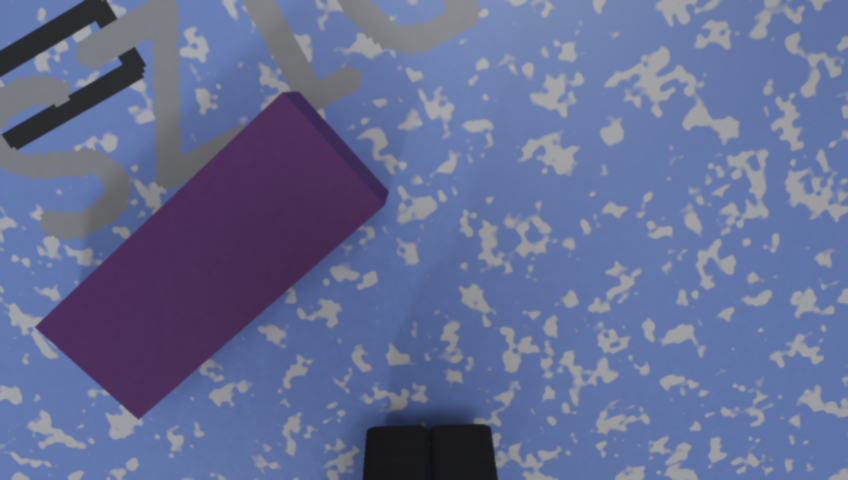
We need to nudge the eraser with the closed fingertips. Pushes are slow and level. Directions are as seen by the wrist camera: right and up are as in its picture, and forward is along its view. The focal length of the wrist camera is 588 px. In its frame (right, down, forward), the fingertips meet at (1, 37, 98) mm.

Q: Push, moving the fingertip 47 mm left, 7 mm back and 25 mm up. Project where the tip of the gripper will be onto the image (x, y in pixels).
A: (125, 318)

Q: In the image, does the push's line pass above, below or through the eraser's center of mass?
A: Below it

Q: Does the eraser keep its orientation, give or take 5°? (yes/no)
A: no
